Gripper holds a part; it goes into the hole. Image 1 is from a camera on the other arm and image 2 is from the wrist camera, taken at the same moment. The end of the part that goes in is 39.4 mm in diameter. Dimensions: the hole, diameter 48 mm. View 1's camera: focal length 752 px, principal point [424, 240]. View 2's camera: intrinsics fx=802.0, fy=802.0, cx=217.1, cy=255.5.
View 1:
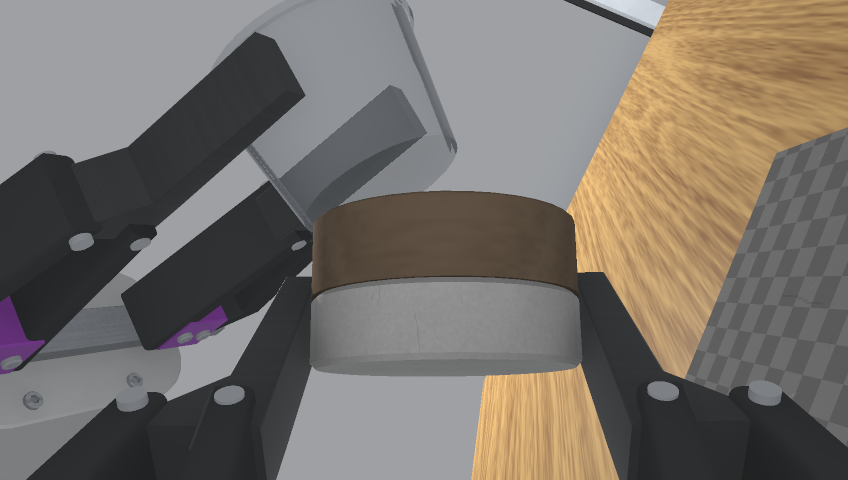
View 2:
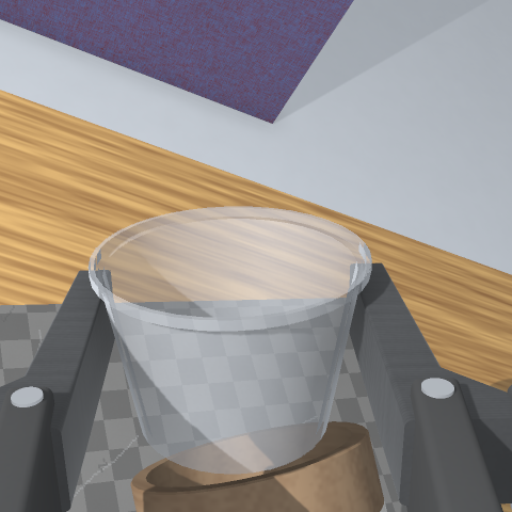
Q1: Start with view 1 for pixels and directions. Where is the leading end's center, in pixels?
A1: [382, 187]
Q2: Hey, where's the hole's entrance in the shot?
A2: [443, 228]
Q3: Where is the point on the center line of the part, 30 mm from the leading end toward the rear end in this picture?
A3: [324, 83]
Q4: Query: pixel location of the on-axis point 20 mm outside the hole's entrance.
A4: [442, 140]
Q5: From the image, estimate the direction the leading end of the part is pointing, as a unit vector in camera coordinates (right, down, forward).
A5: [0.48, 0.84, -0.25]
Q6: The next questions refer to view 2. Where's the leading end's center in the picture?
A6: [233, 413]
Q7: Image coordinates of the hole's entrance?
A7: [248, 453]
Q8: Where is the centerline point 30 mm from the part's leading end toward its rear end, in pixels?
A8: [230, 284]
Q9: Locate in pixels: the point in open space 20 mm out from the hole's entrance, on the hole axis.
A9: [229, 367]
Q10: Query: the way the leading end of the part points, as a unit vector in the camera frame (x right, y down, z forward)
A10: [0.03, 0.92, 0.40]
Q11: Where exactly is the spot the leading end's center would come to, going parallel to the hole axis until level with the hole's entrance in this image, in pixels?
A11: [246, 469]
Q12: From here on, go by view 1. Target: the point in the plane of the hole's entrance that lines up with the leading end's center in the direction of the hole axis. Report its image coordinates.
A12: [382, 237]
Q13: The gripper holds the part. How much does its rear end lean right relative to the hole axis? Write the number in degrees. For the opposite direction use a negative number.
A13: -28
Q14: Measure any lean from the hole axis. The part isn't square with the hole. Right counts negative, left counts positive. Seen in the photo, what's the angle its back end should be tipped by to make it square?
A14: -28°
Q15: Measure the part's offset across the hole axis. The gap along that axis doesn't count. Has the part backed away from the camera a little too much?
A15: Yes
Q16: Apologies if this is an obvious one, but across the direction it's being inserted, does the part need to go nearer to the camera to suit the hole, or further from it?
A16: nearer
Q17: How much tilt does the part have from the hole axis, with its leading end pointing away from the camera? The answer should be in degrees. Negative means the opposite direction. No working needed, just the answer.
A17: -4
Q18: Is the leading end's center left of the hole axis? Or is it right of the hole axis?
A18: Left
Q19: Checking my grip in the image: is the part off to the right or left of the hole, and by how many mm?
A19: Left, 13 mm
